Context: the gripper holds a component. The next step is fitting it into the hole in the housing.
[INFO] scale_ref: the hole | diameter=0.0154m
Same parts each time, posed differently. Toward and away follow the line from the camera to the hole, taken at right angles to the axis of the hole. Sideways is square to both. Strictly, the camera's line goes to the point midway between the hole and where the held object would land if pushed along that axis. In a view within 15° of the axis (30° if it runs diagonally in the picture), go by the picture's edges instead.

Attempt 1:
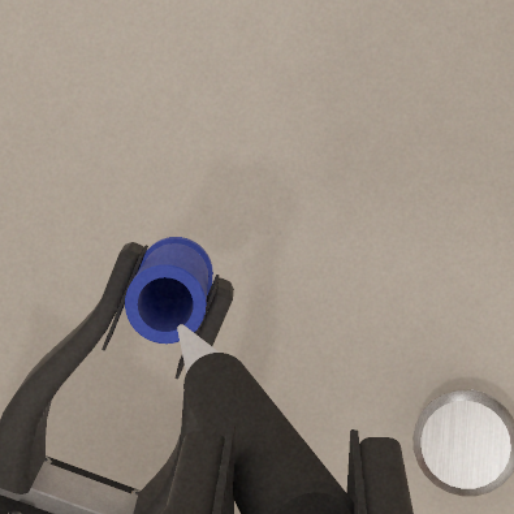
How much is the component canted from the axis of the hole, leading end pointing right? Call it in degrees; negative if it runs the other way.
-9
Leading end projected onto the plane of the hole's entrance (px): x=185, y=309
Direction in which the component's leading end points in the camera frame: [-0.24, -0.17, 0.96]

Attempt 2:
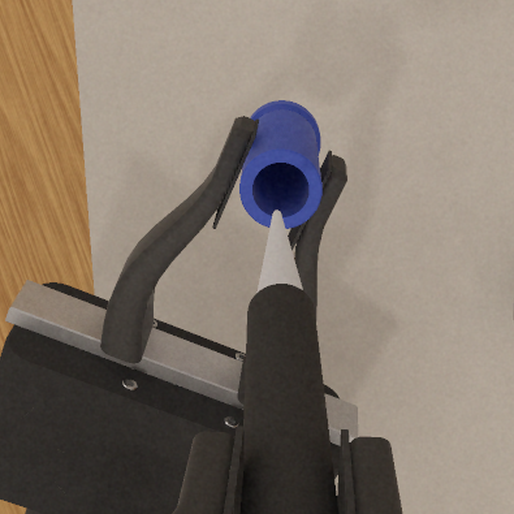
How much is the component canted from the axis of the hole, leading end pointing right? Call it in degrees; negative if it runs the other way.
-2
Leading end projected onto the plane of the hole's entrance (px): x=278, y=185
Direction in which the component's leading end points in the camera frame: [-0.03, -0.44, 0.90]

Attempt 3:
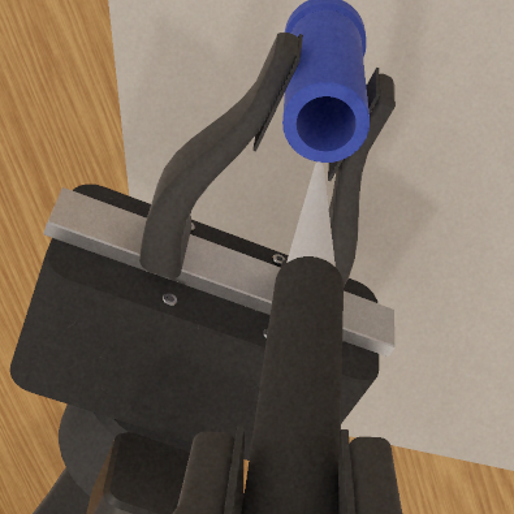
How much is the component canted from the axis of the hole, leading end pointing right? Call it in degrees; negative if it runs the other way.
2
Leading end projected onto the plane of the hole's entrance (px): x=319, y=122
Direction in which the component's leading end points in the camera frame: [0.06, -0.54, 0.84]

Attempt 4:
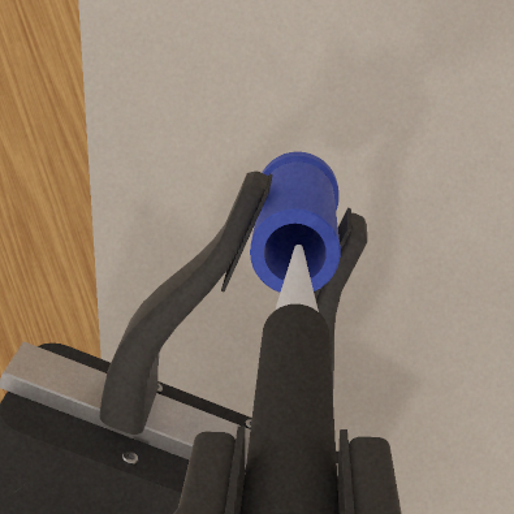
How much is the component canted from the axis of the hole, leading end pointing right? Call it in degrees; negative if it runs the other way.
0
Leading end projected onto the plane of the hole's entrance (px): x=298, y=248
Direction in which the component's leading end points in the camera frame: [0.02, -0.36, 0.93]

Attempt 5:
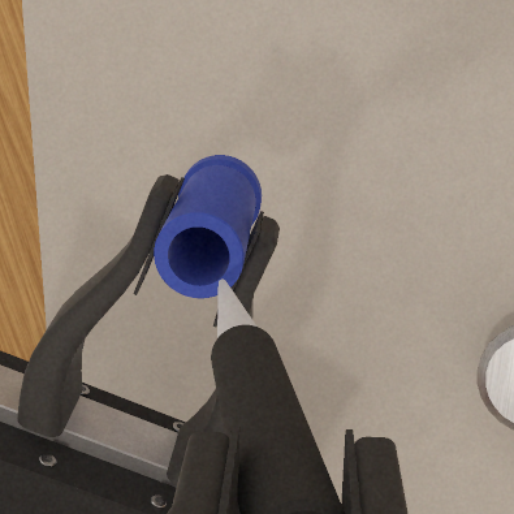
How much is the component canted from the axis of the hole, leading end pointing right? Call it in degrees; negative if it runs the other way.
-8
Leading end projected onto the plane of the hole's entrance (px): x=223, y=280
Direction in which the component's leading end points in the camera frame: [-0.15, -0.28, 0.95]

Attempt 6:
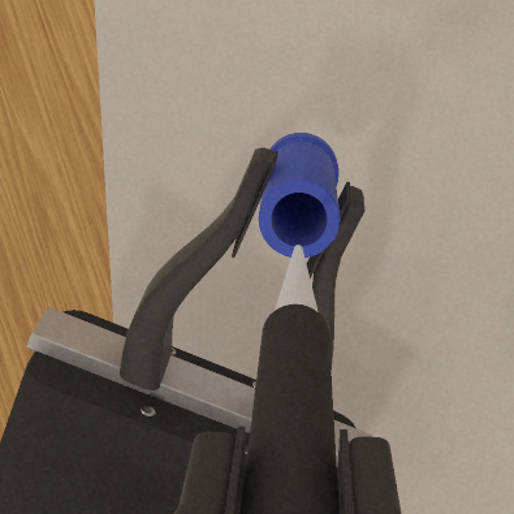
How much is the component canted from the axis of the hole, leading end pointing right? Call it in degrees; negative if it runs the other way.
0
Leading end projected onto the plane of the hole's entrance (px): x=299, y=219
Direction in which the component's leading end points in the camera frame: [0.02, -0.36, 0.93]

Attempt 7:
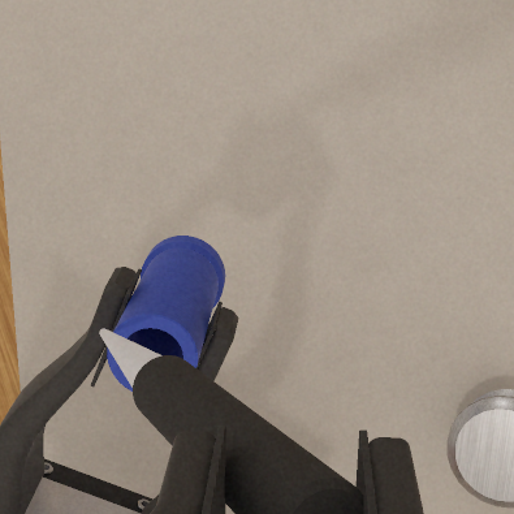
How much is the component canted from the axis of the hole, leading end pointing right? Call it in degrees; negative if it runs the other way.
-17
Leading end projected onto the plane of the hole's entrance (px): x=104, y=331
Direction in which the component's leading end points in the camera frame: [-0.40, -0.16, 0.90]
